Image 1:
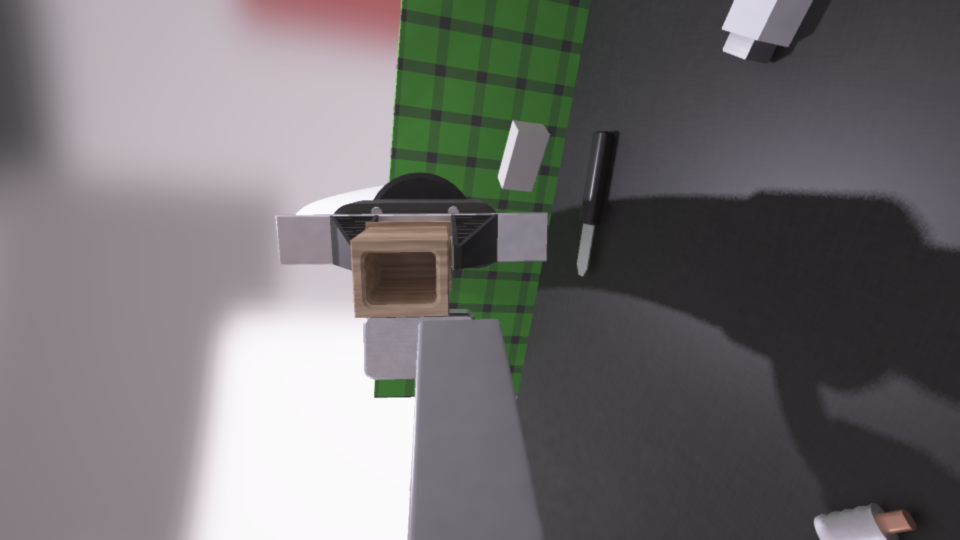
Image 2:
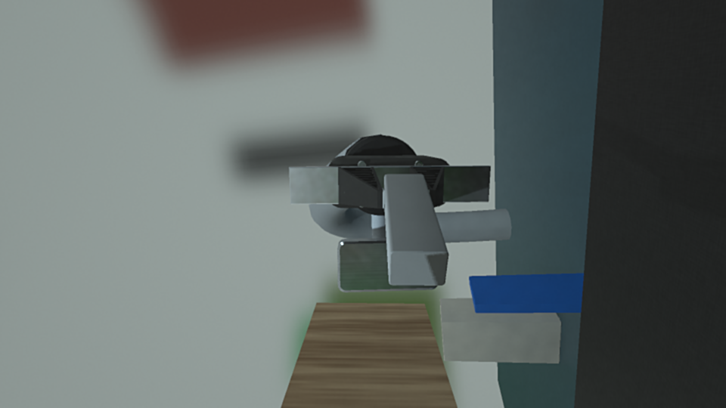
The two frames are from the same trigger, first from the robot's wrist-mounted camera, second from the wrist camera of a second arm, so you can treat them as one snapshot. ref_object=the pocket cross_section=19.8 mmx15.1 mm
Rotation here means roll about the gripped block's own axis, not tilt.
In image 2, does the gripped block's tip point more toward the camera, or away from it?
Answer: toward

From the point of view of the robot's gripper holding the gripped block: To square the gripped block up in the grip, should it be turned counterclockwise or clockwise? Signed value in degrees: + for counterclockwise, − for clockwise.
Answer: 1

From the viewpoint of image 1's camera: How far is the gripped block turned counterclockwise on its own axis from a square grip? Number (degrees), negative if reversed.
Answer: -1

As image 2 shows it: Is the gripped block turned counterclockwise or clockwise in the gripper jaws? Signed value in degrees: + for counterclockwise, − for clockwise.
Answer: 1
